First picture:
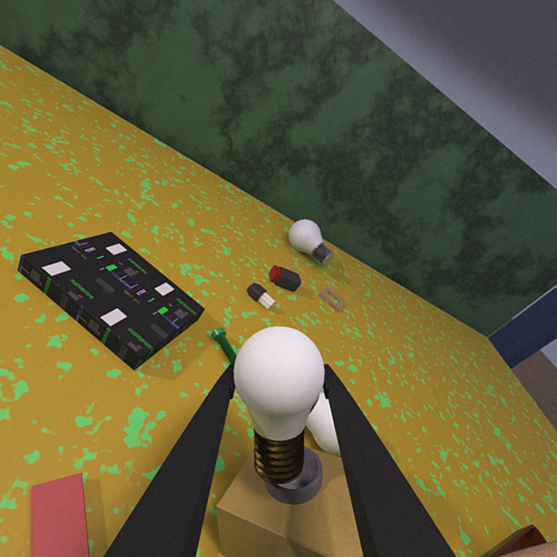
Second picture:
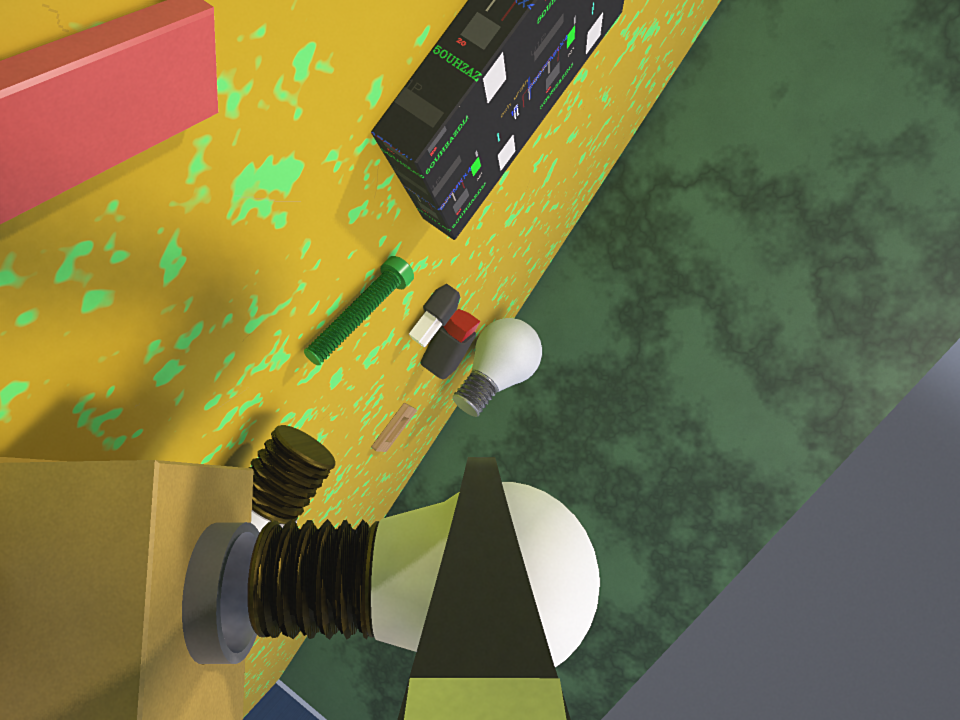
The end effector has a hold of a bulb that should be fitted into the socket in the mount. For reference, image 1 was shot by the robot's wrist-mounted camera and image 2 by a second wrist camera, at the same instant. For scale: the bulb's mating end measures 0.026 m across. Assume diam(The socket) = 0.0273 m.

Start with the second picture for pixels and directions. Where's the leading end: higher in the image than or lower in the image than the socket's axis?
Higher
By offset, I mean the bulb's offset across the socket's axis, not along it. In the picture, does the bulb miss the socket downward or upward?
It misses upward in the picture.
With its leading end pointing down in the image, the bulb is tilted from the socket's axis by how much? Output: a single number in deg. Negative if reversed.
-0.8
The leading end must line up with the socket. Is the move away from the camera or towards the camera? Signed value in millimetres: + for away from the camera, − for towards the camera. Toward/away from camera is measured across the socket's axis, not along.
9
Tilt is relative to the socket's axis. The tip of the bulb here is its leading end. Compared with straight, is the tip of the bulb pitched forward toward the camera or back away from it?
The tip is pitched forward toward the camera.
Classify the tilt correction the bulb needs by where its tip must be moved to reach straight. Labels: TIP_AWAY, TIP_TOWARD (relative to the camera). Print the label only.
TIP_AWAY
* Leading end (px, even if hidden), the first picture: x=279, y=464
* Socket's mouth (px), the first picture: x=292, y=466
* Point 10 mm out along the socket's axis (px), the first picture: x=292, y=451
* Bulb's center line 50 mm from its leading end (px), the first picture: x=279, y=378
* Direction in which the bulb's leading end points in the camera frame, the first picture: [0.00, 0.97, 0.25]
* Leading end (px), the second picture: x=264, y=577
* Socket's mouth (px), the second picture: x=243, y=590
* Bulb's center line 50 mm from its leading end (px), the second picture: x=486, y=578
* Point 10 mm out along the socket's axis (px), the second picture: x=285, y=590
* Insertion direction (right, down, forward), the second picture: [-1.00, 0.02, 0.03]
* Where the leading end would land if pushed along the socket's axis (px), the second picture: x=230, y=578
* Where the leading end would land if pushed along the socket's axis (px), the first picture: x=279, y=476
